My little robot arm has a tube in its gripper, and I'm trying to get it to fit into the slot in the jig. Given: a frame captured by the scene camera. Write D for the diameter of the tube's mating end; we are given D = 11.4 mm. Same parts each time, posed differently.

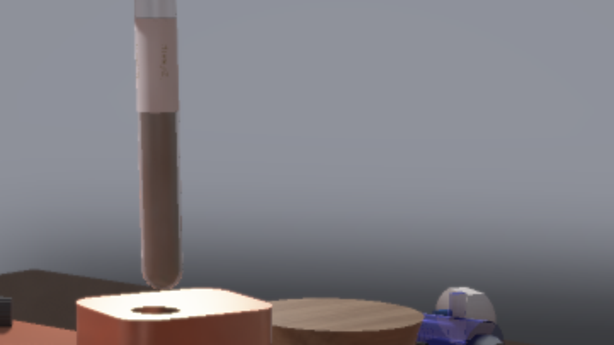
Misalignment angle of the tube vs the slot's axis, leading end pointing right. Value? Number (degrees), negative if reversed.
+2

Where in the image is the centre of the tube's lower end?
x=162, y=289

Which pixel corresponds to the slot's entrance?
x=155, y=310

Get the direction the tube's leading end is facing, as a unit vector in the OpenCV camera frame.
[0.00, 0.97, 0.23]

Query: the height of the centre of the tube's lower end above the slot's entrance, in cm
0.7 cm

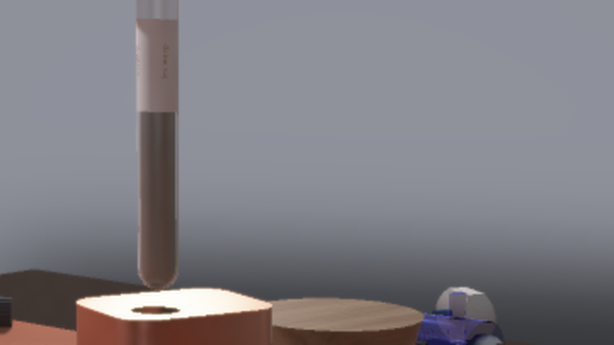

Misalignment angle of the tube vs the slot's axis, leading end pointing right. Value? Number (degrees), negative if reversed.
+1

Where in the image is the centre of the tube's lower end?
x=158, y=289

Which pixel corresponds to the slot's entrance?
x=155, y=310

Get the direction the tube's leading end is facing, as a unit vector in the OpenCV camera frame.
[-0.02, 0.98, 0.19]

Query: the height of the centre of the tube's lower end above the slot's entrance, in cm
0.6 cm
